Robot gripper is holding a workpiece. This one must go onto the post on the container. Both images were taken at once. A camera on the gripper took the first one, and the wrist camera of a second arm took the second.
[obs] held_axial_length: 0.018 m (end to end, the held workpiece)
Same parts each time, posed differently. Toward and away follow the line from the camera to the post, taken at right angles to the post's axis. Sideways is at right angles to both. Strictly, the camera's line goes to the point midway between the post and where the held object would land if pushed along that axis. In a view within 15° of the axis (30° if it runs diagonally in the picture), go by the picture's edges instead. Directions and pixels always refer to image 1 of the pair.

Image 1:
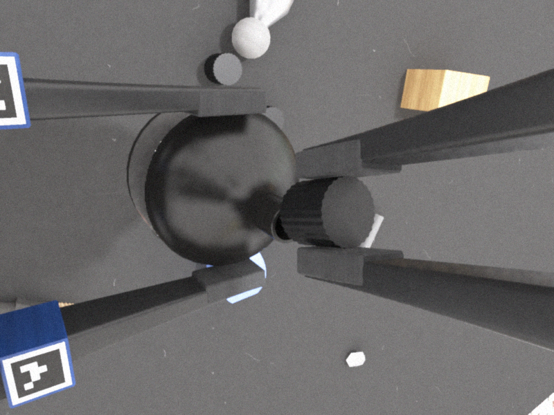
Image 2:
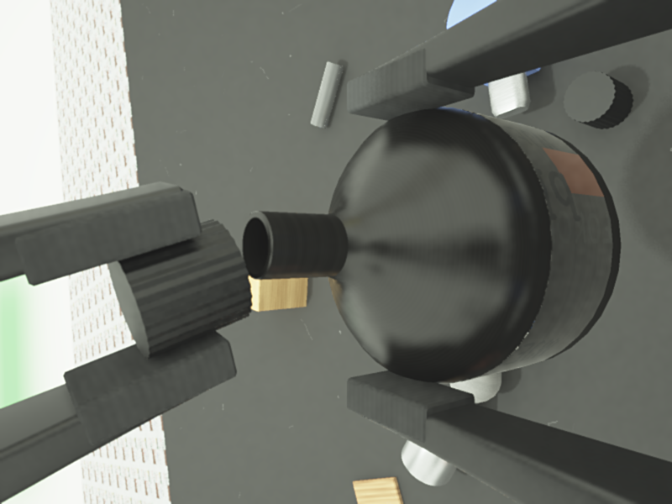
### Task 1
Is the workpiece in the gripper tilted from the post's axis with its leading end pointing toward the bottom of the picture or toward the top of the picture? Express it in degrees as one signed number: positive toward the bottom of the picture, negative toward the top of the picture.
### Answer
16.5

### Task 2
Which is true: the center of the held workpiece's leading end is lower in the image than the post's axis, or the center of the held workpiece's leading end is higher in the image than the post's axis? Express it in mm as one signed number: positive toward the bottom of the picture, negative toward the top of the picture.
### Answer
-5

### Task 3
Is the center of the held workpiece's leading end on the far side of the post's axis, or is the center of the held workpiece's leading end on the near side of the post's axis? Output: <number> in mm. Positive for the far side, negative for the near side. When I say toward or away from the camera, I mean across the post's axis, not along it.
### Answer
0
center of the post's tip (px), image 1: (289, 224)
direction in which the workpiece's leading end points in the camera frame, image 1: [-0.55, 0.03, 0.83]

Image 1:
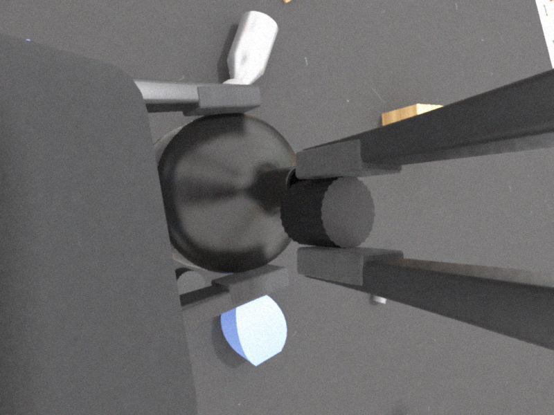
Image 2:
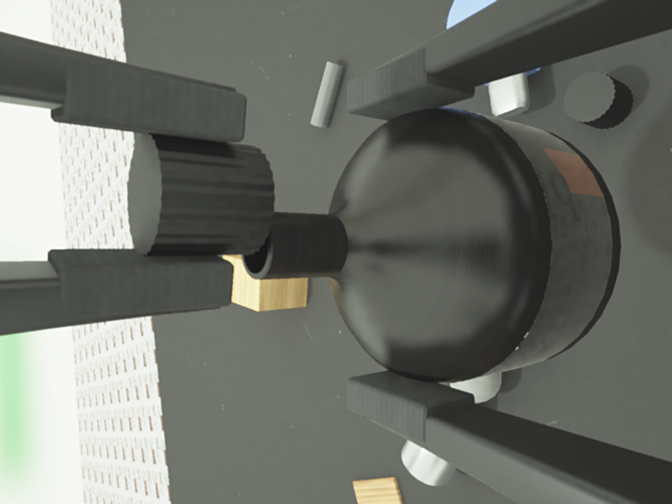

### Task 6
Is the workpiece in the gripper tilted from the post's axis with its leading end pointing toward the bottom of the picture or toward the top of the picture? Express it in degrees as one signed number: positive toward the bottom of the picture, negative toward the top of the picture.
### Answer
0.0

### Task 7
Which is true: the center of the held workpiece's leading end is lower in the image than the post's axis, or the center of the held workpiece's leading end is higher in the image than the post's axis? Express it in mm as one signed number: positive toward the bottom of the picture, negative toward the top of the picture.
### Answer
8

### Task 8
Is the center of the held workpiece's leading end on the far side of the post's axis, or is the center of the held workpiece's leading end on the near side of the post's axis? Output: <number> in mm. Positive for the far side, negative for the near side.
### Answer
-1
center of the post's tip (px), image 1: (303, 185)
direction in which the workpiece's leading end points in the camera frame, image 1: [-0.55, 0.03, 0.83]
